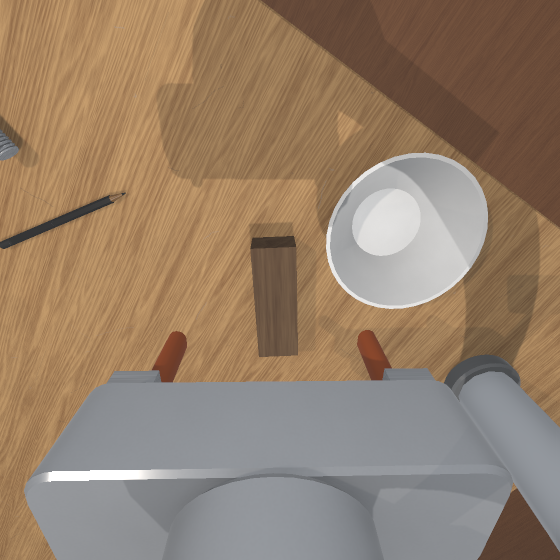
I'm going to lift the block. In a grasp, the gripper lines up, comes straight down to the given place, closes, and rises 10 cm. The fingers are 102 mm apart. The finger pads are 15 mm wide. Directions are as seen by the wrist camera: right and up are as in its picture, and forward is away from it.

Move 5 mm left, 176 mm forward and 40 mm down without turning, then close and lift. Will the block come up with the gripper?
Yes

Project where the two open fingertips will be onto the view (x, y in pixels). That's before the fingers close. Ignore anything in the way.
(227, 346) and (315, 345)

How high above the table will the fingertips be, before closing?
24 mm

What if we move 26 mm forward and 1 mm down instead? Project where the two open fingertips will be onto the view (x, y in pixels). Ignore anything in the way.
(198, 336) and (348, 335)

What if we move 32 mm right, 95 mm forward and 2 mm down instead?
(254, 323) and (367, 322)

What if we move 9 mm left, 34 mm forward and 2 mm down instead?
(187, 335) and (332, 334)

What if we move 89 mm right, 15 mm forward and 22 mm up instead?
(332, 302) and (489, 302)
